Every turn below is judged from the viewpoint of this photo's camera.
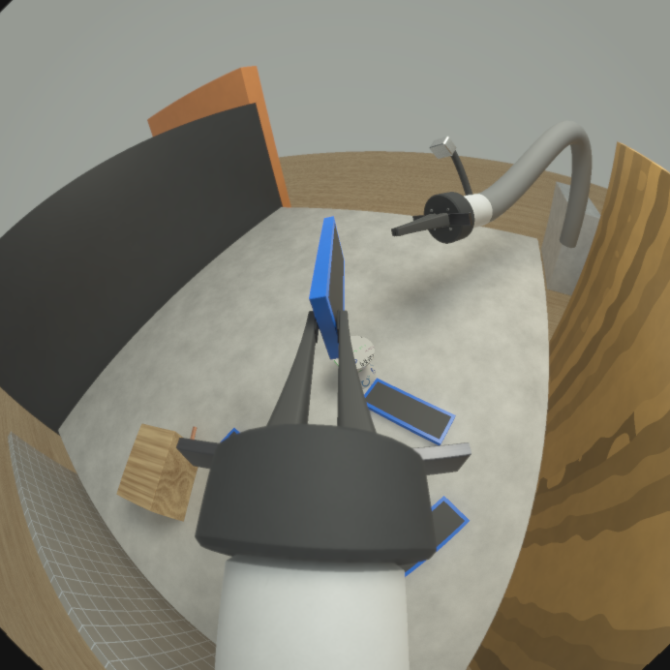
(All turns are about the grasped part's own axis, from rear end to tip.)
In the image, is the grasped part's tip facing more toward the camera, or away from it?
Away
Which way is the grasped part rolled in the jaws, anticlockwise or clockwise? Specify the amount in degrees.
11 degrees anticlockwise
